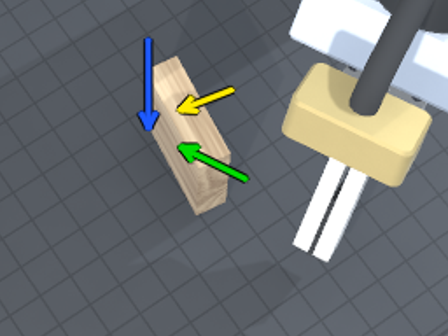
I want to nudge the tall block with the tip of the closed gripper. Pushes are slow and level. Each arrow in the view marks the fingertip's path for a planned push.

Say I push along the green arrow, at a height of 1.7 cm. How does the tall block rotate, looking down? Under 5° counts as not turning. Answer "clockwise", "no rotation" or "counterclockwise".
clockwise
